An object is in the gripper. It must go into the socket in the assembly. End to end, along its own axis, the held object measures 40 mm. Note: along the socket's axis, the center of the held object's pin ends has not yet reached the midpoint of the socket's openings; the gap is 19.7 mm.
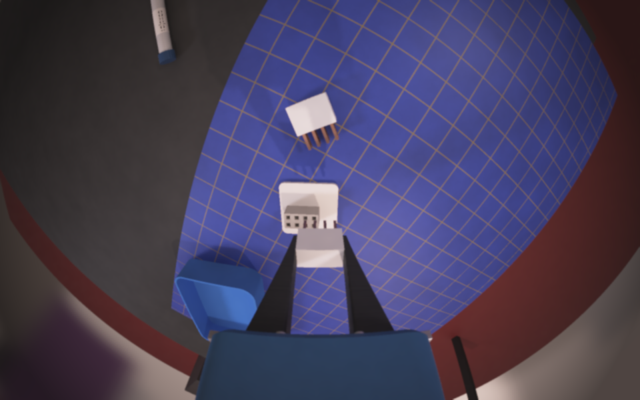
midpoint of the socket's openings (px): (301, 221)
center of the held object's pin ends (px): (320, 225)
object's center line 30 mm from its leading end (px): (320, 250)
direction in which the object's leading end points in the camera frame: [0.00, -0.51, 0.86]
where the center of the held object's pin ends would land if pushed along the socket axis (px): (321, 213)
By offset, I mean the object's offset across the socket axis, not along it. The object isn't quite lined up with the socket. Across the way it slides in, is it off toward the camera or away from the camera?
toward
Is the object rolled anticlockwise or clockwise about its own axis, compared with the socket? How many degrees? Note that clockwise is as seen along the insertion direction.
0°
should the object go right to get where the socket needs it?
no
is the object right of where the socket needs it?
yes
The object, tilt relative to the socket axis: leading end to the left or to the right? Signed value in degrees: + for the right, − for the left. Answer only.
-5
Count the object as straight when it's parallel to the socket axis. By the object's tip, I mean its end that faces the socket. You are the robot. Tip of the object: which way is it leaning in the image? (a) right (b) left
b
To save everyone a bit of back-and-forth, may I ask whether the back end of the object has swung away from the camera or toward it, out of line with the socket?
Away
